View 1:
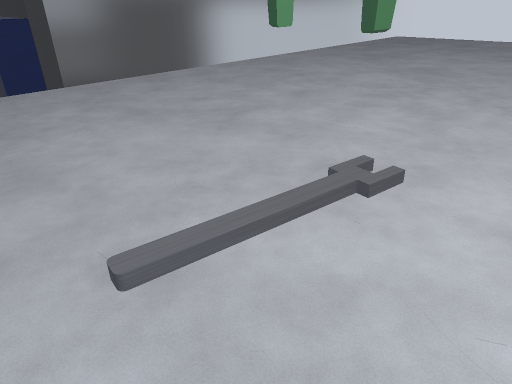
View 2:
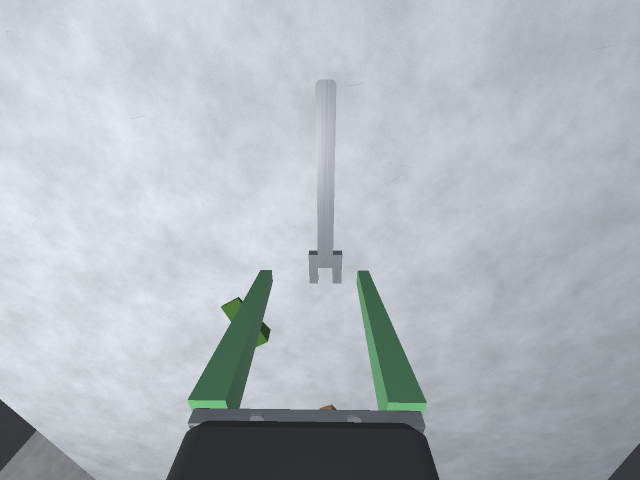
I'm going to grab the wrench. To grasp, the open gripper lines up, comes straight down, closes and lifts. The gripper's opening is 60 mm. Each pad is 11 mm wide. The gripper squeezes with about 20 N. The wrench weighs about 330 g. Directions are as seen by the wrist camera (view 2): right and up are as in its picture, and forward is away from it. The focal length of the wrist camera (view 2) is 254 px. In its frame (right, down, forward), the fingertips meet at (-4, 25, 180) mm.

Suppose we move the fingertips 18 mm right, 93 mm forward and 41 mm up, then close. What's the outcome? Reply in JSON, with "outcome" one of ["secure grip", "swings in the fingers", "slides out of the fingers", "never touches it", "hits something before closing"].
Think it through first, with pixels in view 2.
Open fingertips: (305, 225) and (361, 226)
Their height above the table: 7 mm
Way in: clear.
The fingers overlap it by 3 mm from their tips.
Width at the pads: 18 mm
Once gripped, the pads press on it head-on.
Weight: about 330 g
Center of mass: (325, 207), 20 mm horizontally from the middle of where it's gripped
The pads can hold that.
Answer: {"outcome": "secure grip"}

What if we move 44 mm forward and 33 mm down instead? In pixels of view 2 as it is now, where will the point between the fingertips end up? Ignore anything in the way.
(315, 305)

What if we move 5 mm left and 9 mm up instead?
(307, 262)
